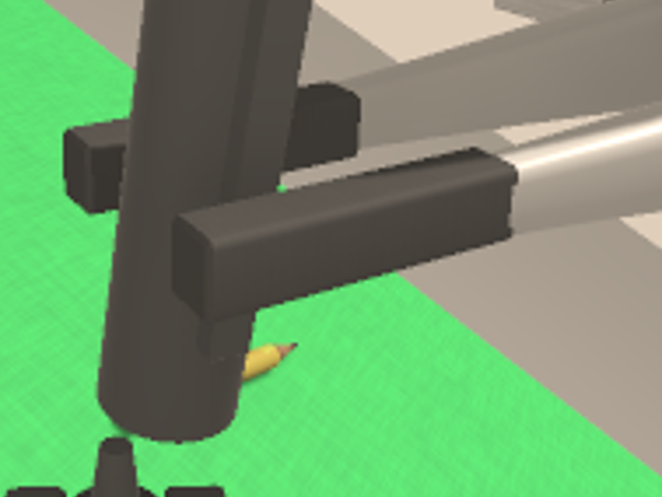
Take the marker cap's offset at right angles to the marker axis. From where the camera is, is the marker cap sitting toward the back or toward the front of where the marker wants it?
back
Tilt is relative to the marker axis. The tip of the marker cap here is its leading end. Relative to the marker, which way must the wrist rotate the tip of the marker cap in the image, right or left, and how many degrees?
Right, 6 degrees
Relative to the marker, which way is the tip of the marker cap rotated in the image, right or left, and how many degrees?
Left, 6 degrees
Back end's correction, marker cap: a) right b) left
b
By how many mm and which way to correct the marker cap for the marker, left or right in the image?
5.0 mm left
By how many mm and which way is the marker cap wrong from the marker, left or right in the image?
5.0 mm right
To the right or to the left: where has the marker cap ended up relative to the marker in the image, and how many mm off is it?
To the right, 5.0 mm
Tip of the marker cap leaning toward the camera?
No
